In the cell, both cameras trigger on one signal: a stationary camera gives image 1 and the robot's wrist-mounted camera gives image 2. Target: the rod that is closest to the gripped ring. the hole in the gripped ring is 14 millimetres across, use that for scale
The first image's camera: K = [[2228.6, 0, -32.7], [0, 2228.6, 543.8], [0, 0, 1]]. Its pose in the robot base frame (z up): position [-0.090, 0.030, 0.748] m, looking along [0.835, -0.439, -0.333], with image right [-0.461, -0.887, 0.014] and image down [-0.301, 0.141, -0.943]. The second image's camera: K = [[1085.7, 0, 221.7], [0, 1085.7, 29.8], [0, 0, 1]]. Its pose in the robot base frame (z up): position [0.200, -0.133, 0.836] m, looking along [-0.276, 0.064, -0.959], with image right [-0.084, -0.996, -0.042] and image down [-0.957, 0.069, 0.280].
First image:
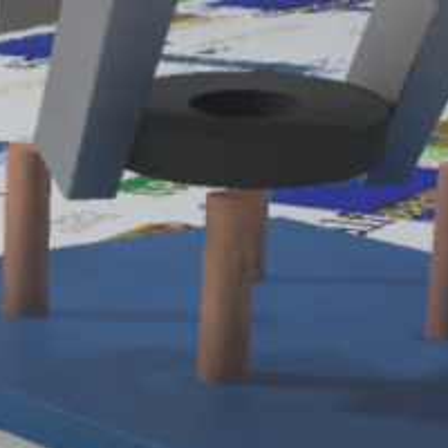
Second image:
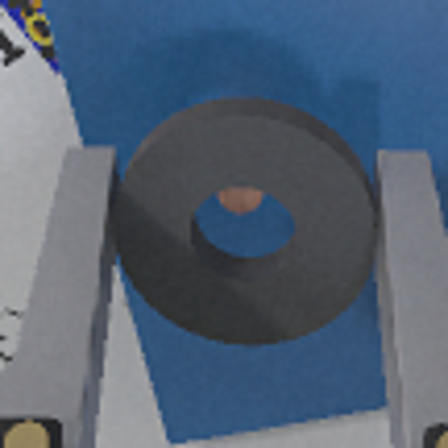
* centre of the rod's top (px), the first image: [232, 194]
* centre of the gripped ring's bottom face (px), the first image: [243, 150]
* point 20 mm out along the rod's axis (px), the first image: [241, 28]
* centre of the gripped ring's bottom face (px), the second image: [246, 212]
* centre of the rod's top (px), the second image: [240, 192]
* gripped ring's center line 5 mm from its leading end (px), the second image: [243, 232]
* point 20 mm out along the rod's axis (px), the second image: [236, 262]
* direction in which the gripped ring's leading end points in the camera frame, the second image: [0.10, -0.36, 0.93]
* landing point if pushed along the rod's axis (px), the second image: [247, 195]
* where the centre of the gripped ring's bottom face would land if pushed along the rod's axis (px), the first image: [241, 194]

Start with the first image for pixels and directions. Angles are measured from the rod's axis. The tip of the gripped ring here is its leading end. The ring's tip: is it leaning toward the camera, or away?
away

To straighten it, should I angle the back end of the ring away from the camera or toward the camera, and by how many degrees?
Away from the camera, 6 degrees

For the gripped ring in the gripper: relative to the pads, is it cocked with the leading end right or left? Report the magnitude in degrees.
4 degrees right

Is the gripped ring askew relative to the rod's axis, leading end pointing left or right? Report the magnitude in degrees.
1 degree right

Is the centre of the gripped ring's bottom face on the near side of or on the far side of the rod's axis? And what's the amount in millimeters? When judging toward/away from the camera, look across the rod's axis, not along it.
0 mm

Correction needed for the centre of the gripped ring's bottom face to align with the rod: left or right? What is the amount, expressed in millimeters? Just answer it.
1 mm left

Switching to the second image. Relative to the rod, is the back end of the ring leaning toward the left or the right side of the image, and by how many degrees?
Toward the left side, 3 degrees

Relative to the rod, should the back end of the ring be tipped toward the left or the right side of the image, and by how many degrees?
Toward the right side, 3 degrees
